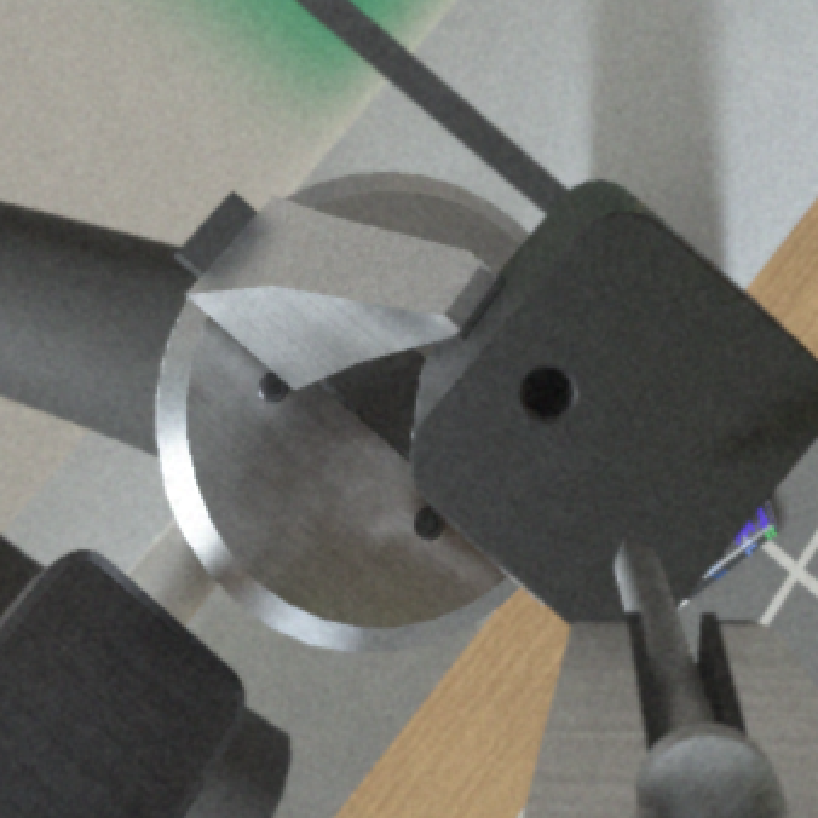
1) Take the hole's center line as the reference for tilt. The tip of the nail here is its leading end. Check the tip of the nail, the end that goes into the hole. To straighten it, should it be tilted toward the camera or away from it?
Toward the camera
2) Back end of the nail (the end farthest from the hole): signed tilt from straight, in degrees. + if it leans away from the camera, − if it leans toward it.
-2°
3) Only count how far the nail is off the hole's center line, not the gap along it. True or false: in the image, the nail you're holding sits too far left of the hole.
False
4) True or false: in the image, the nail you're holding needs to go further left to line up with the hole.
True
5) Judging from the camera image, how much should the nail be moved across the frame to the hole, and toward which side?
3 mm toward the left
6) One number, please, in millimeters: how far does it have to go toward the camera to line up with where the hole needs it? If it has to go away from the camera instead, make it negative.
+10 mm
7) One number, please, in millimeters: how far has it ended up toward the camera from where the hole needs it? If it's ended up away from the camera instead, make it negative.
-10 mm
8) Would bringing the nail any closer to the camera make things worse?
No
